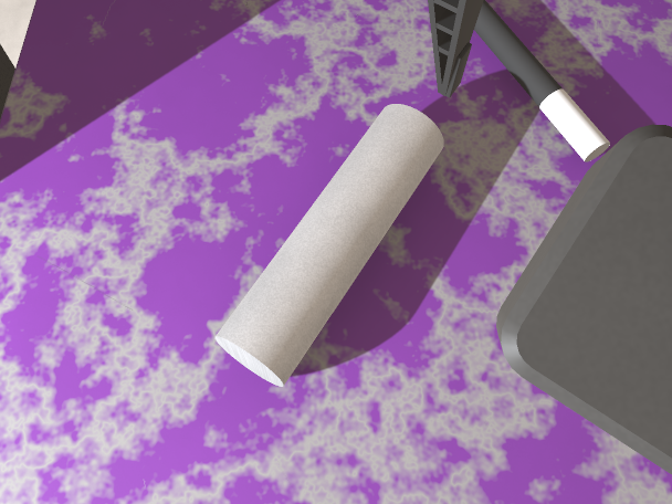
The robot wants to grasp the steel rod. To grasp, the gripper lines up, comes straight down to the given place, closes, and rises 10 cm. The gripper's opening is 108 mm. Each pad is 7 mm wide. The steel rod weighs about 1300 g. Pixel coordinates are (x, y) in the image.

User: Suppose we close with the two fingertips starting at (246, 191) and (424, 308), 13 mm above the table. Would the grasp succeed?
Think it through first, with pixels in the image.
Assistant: Way in: clear.
The fingers overlap it by 25 mm from their tips.
Width at the pads: 38 mm
Once gripped, the pads press on it head-on.
Weight: about 1300 g
Center of mass: (337, 236), 4 mm horizontally from the middle of where it's gripped
The pads can hold that.
Answer: Yes.
